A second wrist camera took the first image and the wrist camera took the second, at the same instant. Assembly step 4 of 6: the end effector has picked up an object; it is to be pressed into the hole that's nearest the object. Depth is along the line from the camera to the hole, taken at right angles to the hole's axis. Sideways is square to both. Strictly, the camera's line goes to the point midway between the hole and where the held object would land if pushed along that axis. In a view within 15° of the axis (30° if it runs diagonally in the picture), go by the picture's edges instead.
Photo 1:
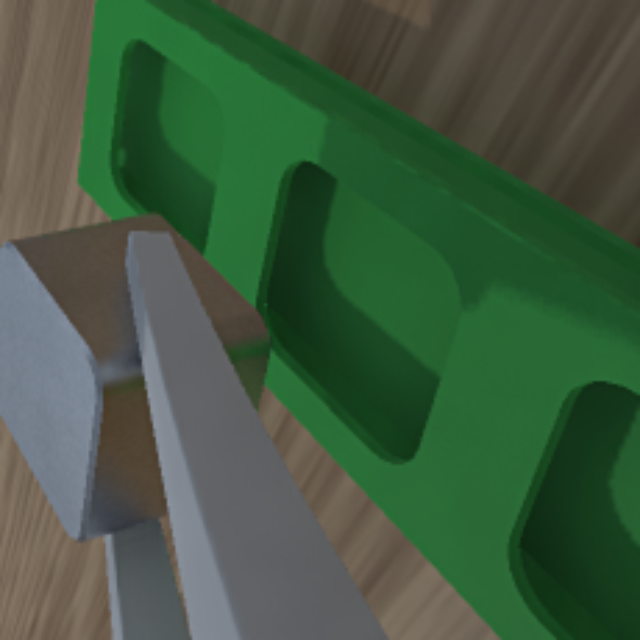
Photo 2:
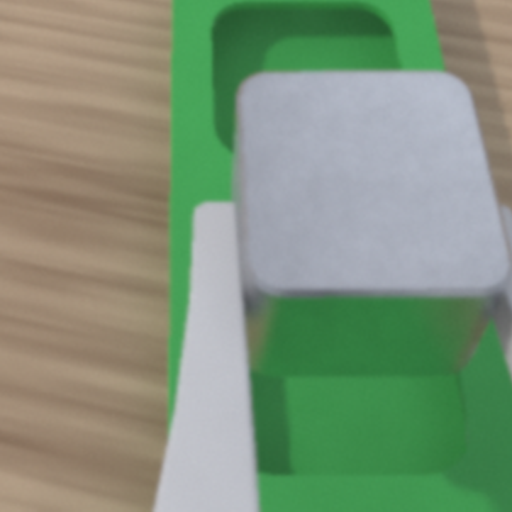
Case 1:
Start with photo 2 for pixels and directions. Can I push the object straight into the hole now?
Yes. It's lined up and straight, so guide it straight in.
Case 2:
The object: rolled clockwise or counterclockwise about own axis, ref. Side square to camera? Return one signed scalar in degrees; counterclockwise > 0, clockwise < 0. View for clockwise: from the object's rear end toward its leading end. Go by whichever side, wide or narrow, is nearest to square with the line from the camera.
19
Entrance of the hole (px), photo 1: x=343, y=306
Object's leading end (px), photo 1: x=193, y=346
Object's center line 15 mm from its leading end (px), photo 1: x=104, y=369
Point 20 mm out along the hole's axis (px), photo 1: x=237, y=333
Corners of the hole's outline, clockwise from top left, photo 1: x=287, y=143, x=473, y=276, x=406, y=487, x=249, y=327
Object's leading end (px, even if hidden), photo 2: x=344, y=264
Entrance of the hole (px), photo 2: x=336, y=346
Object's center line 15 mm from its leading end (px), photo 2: x=356, y=213
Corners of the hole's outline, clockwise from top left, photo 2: x=216, y=237, x=434, y=237, x=478, y=474, x=222, y=475
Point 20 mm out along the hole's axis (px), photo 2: x=351, y=292
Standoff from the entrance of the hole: 27 mm
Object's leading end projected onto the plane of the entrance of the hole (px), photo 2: x=325, y=339
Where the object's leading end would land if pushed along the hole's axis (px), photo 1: x=336, y=310
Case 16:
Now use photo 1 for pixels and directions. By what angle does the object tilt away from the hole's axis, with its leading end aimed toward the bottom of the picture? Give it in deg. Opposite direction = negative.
0
